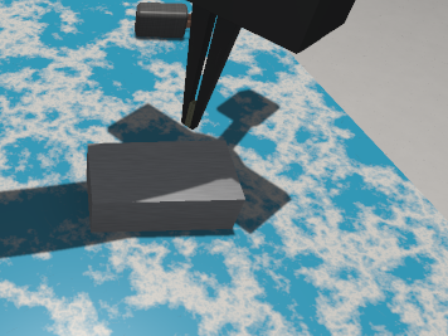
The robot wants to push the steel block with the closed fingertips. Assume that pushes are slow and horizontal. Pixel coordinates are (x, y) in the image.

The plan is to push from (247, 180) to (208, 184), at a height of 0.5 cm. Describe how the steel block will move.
It slides along with almost no turn.
